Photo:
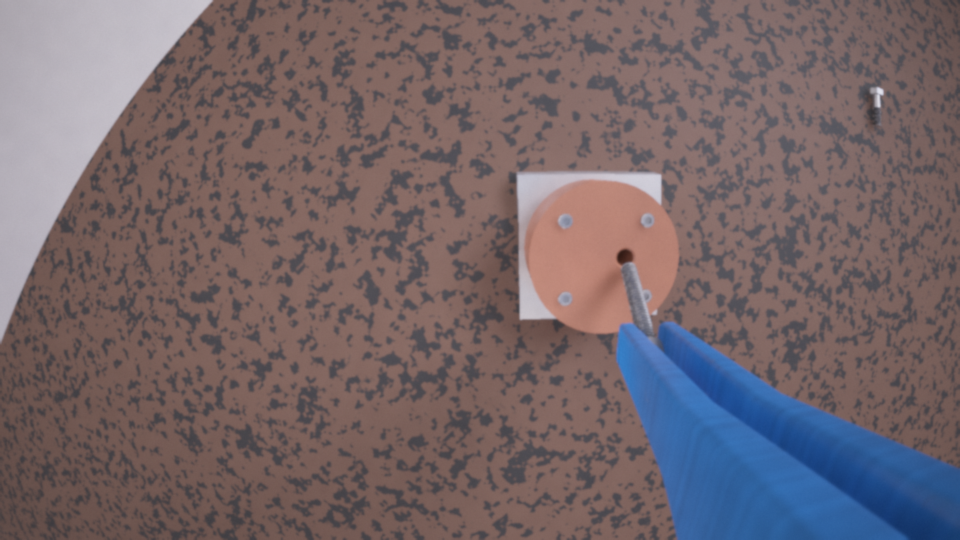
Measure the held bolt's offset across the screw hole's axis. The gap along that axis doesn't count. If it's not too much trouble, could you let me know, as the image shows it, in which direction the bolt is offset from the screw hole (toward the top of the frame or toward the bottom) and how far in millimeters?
Toward the bottom of the frame, 3 mm
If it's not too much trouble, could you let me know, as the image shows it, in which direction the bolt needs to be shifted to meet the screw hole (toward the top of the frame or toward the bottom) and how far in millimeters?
Toward the top of the frame, 3 mm
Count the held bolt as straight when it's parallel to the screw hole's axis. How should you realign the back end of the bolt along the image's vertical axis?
Tilt it up
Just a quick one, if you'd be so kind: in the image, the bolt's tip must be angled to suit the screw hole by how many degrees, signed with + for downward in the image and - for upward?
+30°
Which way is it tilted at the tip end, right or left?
right
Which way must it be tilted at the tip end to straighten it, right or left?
left
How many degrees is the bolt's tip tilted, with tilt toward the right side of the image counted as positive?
2°
